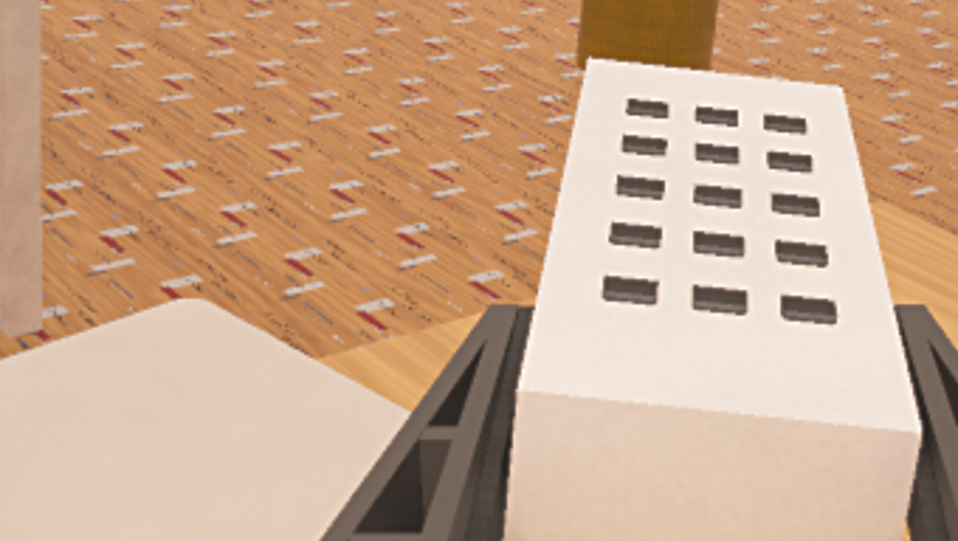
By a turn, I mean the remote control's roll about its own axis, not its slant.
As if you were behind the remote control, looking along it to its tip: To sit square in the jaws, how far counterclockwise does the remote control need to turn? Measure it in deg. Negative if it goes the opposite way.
7

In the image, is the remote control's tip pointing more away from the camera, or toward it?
Away
